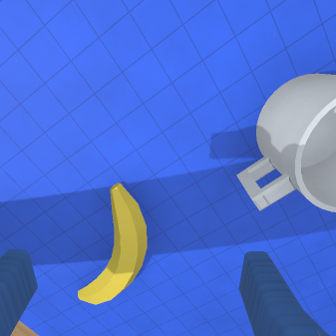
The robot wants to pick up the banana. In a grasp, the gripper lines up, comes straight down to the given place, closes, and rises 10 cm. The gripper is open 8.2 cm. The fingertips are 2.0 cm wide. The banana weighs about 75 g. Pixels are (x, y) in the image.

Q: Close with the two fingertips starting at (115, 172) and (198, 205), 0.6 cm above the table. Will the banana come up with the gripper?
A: No
